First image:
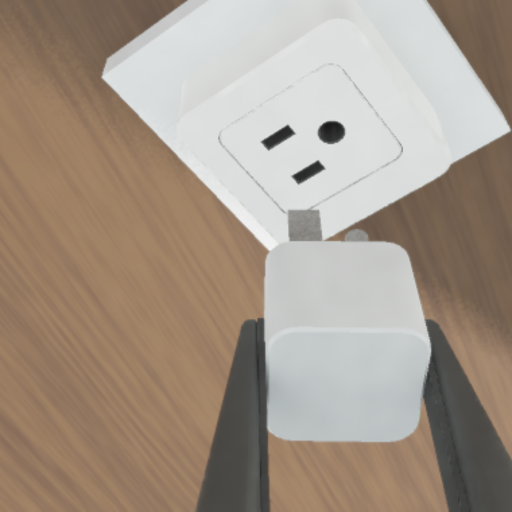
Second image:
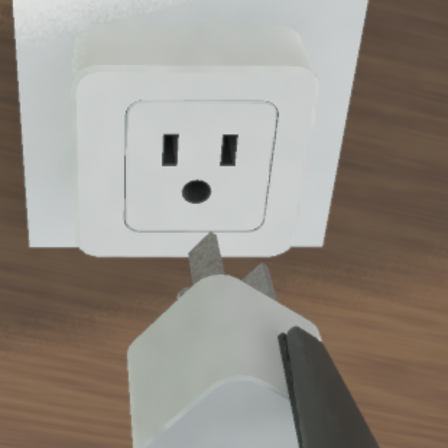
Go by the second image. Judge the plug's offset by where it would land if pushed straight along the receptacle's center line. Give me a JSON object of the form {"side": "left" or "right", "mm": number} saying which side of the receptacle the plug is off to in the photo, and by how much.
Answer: {"side": "left", "mm": 0.8}
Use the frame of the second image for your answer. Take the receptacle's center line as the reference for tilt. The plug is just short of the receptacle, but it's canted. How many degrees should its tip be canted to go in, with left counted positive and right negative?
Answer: -2°
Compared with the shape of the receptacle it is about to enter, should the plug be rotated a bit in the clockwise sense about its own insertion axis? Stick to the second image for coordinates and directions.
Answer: No
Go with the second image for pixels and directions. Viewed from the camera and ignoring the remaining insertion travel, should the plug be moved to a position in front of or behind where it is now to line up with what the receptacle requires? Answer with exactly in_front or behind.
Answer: in_front
